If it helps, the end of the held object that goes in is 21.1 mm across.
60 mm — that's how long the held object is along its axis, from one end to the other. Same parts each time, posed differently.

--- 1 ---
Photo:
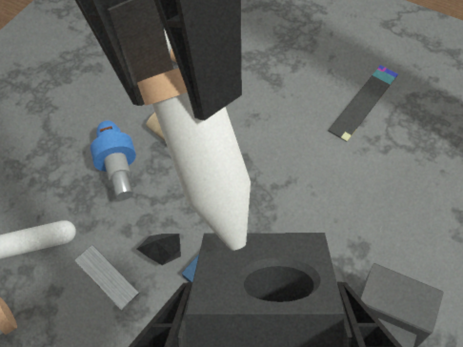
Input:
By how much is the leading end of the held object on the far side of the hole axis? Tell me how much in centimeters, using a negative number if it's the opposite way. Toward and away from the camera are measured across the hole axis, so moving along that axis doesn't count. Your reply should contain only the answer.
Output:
+0.62

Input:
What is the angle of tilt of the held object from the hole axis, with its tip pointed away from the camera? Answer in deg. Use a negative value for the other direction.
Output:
-9

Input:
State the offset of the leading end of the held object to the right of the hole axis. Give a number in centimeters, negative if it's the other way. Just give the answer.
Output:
-1.30
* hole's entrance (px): (278, 278)
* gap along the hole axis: 0.81 cm

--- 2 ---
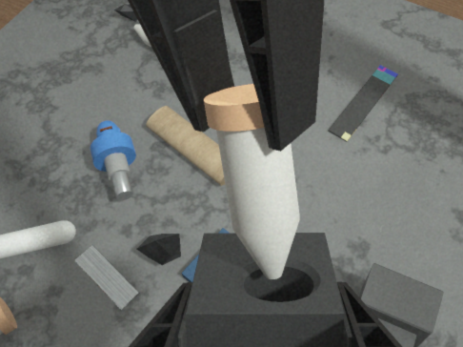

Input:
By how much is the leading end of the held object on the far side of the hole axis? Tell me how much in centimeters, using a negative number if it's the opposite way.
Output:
+0.13

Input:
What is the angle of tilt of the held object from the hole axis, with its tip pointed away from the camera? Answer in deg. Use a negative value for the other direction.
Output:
+1

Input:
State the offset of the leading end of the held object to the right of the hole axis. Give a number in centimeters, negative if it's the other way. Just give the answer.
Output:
-0.17
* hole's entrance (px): (278, 278)
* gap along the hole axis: 0.05 cm

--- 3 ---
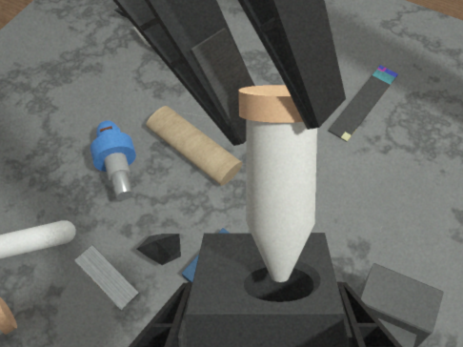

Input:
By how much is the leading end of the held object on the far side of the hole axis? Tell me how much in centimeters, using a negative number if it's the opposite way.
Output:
-0.04

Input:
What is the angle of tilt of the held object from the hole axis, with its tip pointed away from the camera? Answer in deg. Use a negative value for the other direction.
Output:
-4

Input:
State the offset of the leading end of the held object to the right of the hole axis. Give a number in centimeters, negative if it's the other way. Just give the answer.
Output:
+0.03
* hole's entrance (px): (278, 278)
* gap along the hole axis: 0.03 cm

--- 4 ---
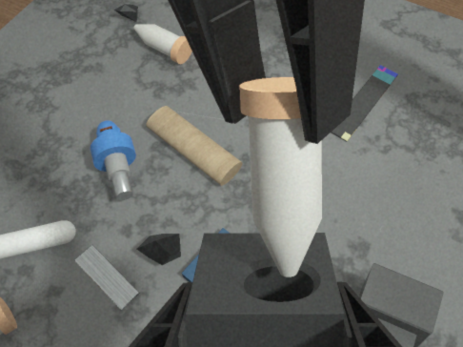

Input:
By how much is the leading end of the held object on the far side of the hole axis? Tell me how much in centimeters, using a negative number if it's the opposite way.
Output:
-0.12

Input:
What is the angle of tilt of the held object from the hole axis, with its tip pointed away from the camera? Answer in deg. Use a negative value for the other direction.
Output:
-1

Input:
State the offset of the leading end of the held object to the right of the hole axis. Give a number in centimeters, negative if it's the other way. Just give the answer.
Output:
+0.31
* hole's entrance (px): (278, 278)
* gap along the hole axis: 0.28 cm

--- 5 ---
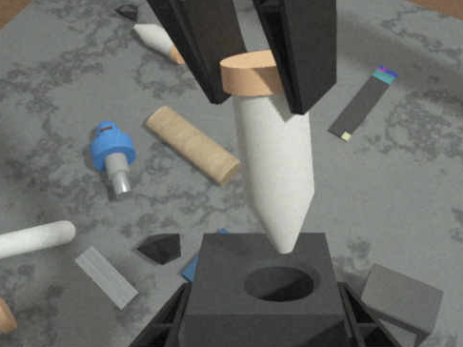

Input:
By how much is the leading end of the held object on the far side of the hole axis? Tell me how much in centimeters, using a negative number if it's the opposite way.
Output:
-0.13

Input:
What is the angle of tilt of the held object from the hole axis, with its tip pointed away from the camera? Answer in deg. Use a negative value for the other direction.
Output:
+2

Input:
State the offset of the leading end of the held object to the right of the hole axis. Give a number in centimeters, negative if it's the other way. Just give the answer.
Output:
+0.17
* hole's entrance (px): (278, 278)
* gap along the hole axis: 1.10 cm
